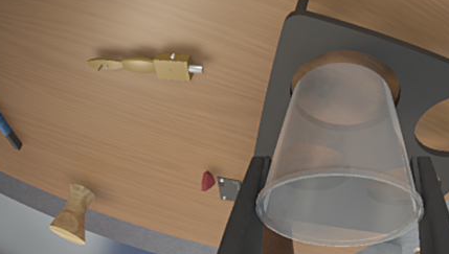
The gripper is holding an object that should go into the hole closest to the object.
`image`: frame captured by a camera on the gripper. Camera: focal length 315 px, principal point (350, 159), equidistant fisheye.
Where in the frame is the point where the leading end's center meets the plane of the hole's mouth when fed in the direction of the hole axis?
(342, 94)
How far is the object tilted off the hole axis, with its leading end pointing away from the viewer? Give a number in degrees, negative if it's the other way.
0
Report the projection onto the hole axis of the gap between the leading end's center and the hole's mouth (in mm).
5.4 mm
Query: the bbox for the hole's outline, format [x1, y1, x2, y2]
[290, 50, 400, 131]
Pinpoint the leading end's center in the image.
(342, 101)
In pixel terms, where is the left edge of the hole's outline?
(290, 95)
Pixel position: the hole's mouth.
(345, 95)
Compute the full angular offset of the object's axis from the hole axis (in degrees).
0°
